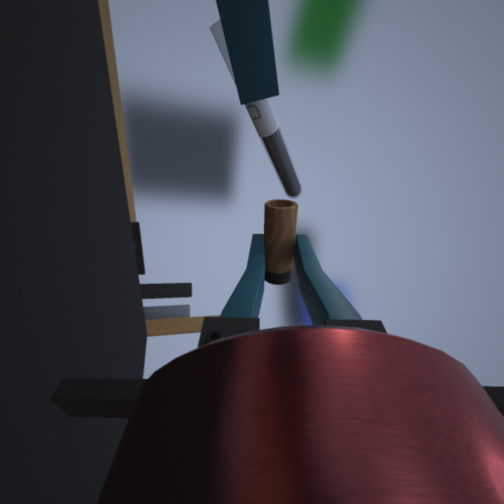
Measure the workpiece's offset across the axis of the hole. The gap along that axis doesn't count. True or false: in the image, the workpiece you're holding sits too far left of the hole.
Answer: False

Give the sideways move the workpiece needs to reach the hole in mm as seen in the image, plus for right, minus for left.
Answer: -6.8 mm

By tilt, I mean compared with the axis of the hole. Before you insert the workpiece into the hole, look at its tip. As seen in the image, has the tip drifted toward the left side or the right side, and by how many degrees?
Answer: The right side, 22.0 degrees

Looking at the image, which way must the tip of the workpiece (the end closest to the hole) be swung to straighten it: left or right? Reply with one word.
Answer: left

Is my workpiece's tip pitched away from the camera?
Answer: Yes.

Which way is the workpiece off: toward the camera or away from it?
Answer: Away from the camera, 11.4 mm.

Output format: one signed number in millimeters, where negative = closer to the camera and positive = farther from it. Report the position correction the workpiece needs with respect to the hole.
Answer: -11.4

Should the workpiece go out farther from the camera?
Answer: No
